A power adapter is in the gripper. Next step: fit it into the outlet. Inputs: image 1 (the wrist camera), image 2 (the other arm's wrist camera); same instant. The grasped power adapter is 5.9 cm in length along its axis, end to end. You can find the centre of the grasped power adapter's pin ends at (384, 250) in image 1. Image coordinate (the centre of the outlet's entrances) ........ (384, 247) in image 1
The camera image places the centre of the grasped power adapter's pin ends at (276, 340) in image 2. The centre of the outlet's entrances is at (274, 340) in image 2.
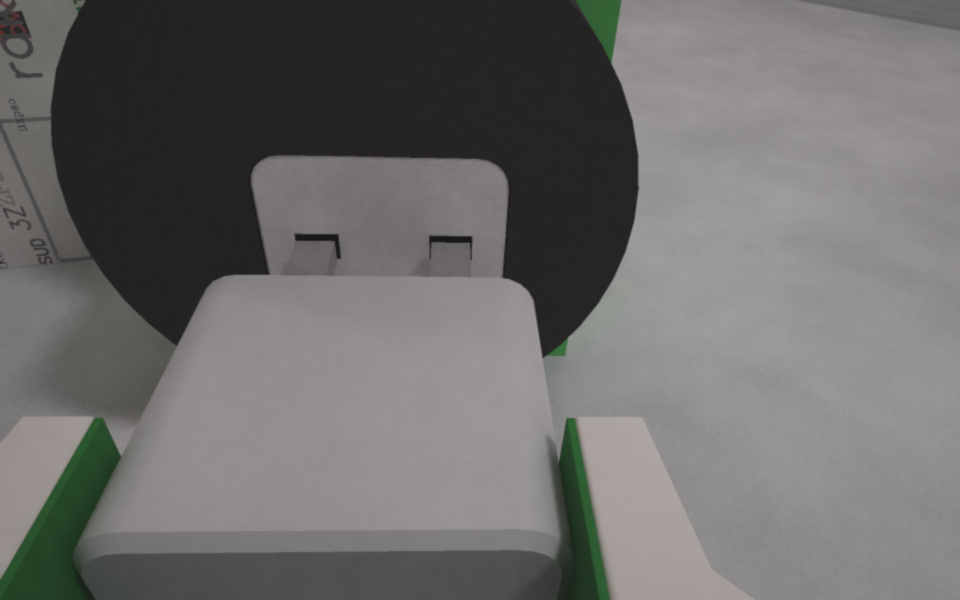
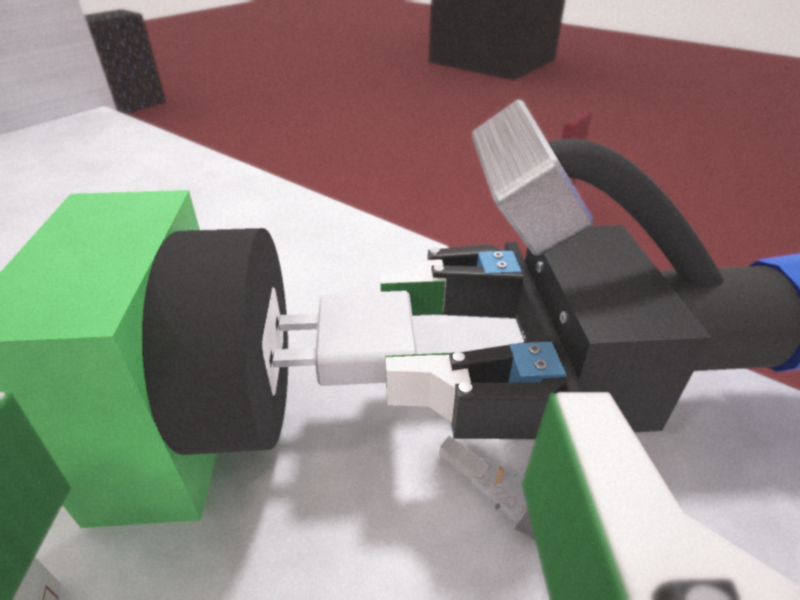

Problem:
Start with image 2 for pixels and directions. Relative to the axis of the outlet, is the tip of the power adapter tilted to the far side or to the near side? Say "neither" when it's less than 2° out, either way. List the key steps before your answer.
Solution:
If it were straight, the power adapter would be seen about 80° from end-on
It's seen about 80° from end-on
Its rear end leans 80 - 80 = 0°
Answer: neither
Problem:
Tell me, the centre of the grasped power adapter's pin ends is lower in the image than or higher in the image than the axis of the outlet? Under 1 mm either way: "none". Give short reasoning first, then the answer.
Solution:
Tip at (276, 340), outlet at (274, 340)
Gap along the axis ≈ 1.0 mm
Pushed straight in, it lands at (274, 340)
Its miss has a component of 0.0 px toward the bottom of the picture
Scale that way ≈ 2.33 px/mm
Offset = 0.0 / 2.33 = 0.0 mm
Answer: none
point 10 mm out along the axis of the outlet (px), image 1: (379, 282)
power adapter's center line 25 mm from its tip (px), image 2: (334, 337)
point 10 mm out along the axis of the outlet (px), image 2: (297, 339)
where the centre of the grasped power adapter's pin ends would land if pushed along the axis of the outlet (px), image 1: (384, 247)
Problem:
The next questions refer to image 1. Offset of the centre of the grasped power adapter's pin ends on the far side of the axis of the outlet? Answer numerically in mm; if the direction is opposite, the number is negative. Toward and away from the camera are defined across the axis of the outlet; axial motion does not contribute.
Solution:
0.0
